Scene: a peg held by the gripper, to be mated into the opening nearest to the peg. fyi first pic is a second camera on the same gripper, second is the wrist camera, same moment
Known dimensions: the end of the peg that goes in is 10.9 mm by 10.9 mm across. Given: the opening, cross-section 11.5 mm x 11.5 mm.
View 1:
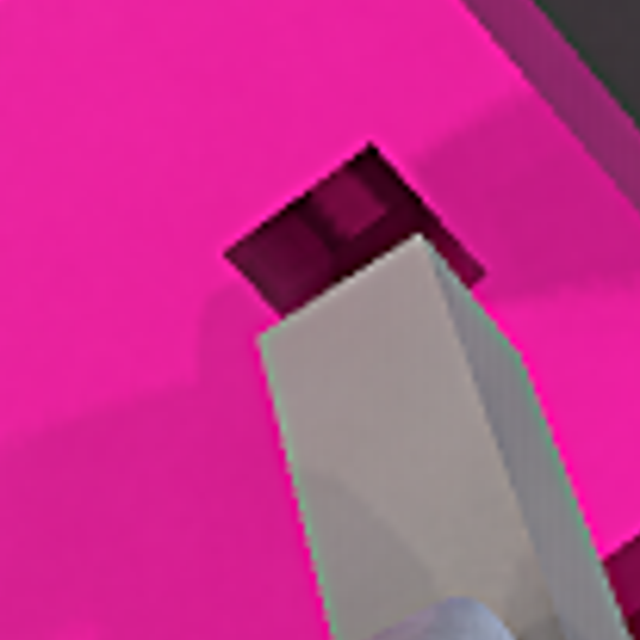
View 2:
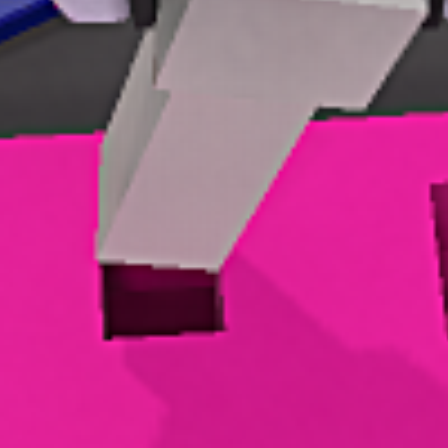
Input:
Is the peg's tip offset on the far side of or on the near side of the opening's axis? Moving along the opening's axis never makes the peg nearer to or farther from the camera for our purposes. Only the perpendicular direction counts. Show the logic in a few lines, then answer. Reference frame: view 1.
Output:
View 1: tip at [391, 346], opening at [356, 264]
View 2: tip at [159, 208], opening at [161, 278]
Let g be the gap along the axis, d the offset away from view 1's camera, and s the offset to the right in view 1
s ≈ 1.5 mm
In view 1 it looks 4.8 mm out along the axis: 0.41 g + 0.91 d - 0.01 s = 4.8
In view 2 it looks 6.2 mm out along the axis: 0.33 g - 0.5 d + 0.8 s = 6.2
Solving: g = 13.8 mm, d = -0.9 mm
Answer: near side
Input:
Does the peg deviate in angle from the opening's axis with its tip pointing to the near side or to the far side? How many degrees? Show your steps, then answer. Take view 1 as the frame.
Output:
If it were straight, the peg would be seen about 26° from end-on
It's seen about 36° from end-on
Its back end leans 36 - 26 = 10° to the far side, so its tip points to the near side
Answer: near side, 10°
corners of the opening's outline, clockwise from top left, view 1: [221, 253], [371, 142], [488, 275], [341, 382]
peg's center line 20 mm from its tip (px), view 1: [461, 567]
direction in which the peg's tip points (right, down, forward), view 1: [-0.26, -0.51, 0.82]
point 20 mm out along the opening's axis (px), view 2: [158, 201]
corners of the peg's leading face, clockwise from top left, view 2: [100, 147], [219, 158], [218, 270], [96, 260]
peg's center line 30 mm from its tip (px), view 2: [232, 60]
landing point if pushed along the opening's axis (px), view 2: [160, 260]
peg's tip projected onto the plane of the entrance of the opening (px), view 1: [380, 248]
